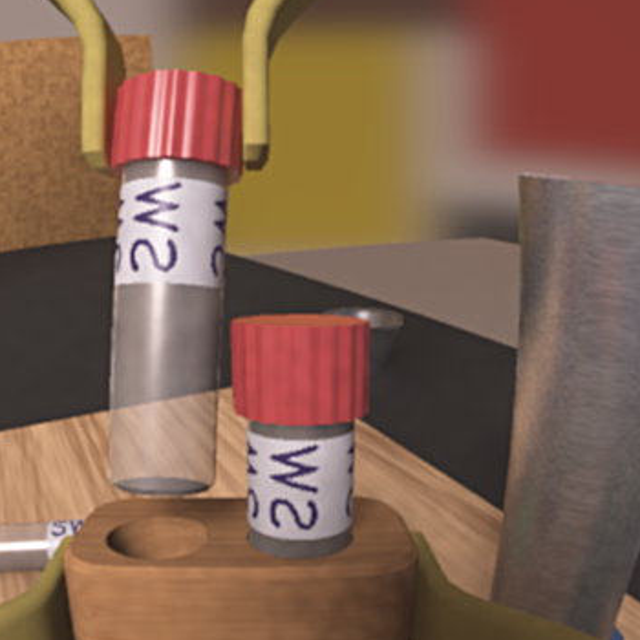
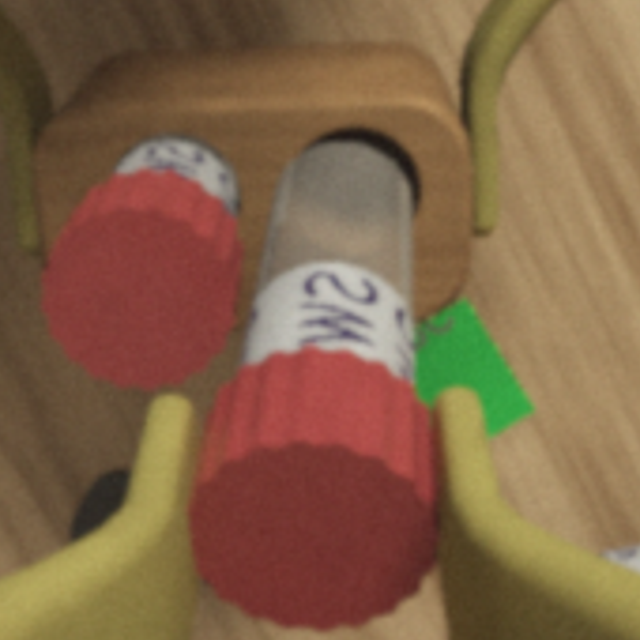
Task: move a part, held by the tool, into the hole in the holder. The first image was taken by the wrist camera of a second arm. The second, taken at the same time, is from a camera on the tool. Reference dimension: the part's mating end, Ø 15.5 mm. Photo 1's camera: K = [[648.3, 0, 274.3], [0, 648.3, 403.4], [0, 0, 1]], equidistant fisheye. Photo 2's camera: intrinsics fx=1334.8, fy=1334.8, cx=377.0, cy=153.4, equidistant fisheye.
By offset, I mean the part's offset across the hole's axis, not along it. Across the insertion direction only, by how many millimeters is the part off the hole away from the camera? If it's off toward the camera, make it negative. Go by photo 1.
-2 mm
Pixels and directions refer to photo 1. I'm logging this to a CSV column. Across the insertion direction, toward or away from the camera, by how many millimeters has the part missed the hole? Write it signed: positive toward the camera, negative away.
2
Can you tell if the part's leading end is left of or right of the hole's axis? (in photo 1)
right
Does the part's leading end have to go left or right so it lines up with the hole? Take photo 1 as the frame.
left
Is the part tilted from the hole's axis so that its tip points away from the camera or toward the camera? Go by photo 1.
toward
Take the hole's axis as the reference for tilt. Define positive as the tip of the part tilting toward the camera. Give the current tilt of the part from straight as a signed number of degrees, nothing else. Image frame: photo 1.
7
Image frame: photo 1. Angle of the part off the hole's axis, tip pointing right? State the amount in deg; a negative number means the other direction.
-4
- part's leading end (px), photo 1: (162, 486)
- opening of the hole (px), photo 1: (157, 536)
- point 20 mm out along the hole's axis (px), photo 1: (149, 408)
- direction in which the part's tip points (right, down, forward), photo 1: [-0.05, 1.00, 0.08]
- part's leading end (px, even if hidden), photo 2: (342, 201)
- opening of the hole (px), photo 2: (355, 191)
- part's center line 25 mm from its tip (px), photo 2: (332, 316)
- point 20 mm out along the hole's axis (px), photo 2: (358, 249)
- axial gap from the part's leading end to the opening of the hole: 0.009 m
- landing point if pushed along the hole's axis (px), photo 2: (342, 178)
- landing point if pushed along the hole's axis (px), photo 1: (165, 541)
